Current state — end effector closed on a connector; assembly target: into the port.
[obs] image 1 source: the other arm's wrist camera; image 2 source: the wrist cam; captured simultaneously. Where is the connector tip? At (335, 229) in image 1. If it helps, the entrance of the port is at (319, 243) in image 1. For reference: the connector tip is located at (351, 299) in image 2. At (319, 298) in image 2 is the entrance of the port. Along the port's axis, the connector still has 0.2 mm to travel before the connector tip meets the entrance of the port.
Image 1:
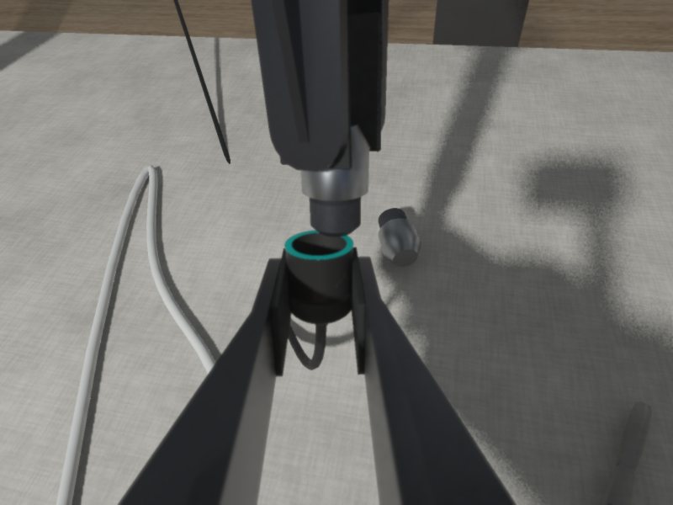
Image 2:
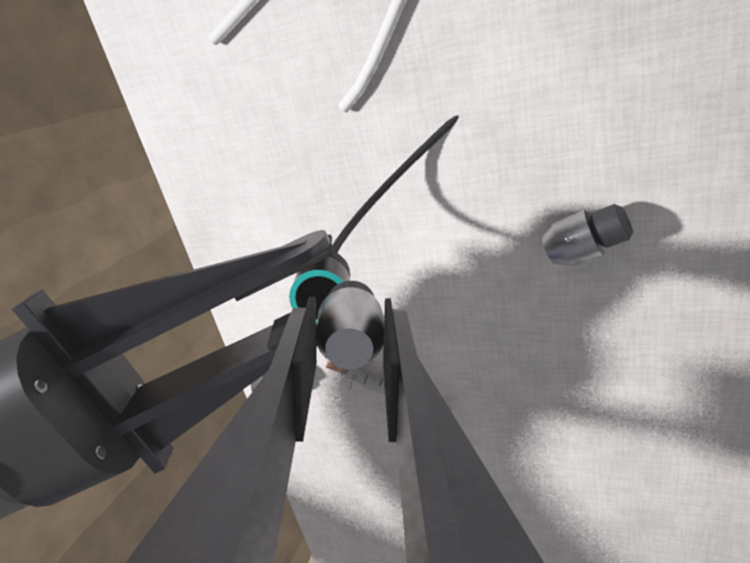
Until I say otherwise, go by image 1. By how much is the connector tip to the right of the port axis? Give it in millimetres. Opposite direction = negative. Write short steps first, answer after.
Leading end at (335, 229), port at (319, 243)
Gap along the axis ≈ 0.2 mm
Pushed straight in, it lands at (335, 230)
Its miss has a component of 16.7 px to the right
Scale that way ≈ 3.09 px/mm
Offset = 16.7 / 3.09 = 5.4 mm
Answer: 5.4
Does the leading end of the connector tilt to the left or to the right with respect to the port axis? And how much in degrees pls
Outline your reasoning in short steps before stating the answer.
Leading end at (335, 229)
20 mm back along its center line: (334, 171)
If it were straight, that would be at (334, 171)
The difference has a component of 0.0 px to the left
At about 3.19 px/mm, that's 0.0 / 3.19 = 0.0 mm
Its rear end leans asin(0.0 / 20) = 0° that way
Answer: 0°
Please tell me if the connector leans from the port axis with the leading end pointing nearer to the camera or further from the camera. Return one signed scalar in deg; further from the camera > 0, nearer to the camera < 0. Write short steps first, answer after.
Leading end at (335, 229)
20 mm back along its center line: (334, 171)
If it were straight, that would be at (334, 171)
The difference has a component of 0.0 px further from the camera
At about 0.89 px/mm, that's 0.0 / 0.89 = 0.0 mm
Its rear end leans asin(0.0 / 20) = 0° that way
Answer: 0
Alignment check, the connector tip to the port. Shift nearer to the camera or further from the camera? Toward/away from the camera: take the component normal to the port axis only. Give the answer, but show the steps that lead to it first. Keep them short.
Image 1: leading end at (335, 229), port at (319, 243)
Image 2: leading end at (351, 299), port at (319, 298)
Let g be the gap along the axis, d the offset away from image 1's camera, and s the offset to the right in image 1
s ≈ 5.4 mm
In image 1 it looks 4.4 mm out along the axis: 0.91 g + 0.42 d - 0.01 s = 4.4
In image 2 it looks 11.4 mm across the axis (right is positive): 0.78 d + 0.62 s = 11.4
Solving: g = 0.1 mm, d = 10.3 mm
Answer: nearer
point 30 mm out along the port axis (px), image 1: (316, 147)
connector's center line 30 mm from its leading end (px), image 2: (349, 341)
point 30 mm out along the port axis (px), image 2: (311, 340)
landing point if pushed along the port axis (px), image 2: (351, 298)
